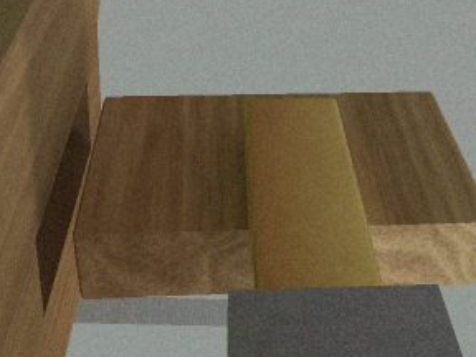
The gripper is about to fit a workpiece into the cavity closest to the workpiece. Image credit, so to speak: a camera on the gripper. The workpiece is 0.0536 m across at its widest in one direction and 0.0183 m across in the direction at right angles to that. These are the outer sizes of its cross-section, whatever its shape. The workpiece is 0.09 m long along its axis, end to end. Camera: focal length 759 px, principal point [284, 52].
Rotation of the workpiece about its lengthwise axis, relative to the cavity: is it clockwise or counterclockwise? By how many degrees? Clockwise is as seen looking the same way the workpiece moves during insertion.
Clockwise, 3°

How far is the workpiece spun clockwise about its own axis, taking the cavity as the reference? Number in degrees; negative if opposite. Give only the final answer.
+3

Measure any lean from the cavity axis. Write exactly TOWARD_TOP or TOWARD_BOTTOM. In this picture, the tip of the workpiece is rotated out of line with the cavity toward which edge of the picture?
TOWARD_BOTTOM

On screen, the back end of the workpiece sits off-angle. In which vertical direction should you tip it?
Down

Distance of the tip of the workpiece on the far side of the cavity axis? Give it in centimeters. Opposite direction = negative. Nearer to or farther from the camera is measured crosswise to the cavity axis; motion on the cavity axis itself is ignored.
-0.23

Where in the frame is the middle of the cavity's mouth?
[67, 186]

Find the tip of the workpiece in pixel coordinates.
[93, 187]

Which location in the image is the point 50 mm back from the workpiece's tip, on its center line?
[298, 182]

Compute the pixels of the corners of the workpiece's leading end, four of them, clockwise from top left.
[103, 100], [108, 151], [80, 294], [72, 235]

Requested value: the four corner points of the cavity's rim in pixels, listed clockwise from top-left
[87, 80], [91, 149], [44, 316], [35, 239]

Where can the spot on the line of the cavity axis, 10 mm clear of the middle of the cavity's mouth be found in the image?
[109, 188]

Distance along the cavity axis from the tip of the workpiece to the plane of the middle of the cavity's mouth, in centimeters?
0.64 cm

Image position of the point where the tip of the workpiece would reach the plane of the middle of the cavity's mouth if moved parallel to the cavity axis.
[66, 186]

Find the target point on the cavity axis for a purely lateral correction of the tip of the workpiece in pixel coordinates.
[94, 187]
